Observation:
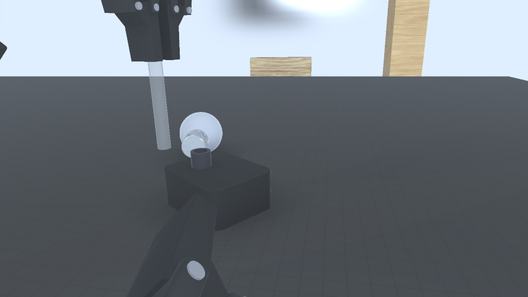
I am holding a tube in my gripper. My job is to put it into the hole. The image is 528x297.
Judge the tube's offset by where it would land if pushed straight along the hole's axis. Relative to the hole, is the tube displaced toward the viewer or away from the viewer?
Toward the viewer
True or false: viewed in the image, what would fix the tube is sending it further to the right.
True
